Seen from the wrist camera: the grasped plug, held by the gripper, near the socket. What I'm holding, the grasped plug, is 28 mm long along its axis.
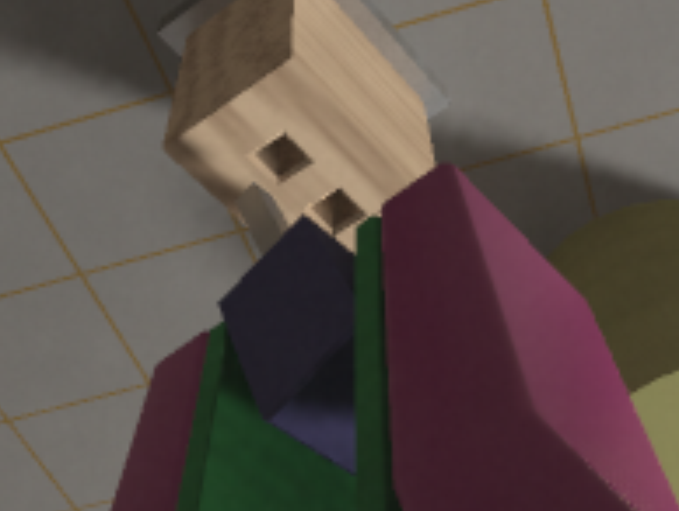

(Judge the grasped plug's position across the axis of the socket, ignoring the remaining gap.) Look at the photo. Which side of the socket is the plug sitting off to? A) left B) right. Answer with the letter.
A

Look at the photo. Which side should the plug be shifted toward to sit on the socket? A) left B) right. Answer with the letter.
B

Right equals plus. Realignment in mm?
2 mm

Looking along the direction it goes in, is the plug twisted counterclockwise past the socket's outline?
Yes.

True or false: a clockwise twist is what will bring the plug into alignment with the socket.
True

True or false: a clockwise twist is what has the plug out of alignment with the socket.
False

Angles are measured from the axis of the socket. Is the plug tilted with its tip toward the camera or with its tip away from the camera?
It's tilted 10° with its tip away from the camera.

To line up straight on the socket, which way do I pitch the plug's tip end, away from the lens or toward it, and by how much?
Toward the lens, 10°

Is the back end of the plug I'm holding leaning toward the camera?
Yes.

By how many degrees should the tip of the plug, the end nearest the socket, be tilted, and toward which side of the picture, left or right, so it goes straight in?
17° to the right

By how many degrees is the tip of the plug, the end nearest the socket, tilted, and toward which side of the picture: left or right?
17° to the left

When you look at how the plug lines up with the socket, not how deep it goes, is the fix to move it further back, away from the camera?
No

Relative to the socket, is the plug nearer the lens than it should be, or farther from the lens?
Farther

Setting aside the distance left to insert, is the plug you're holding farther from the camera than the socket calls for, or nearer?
Farther
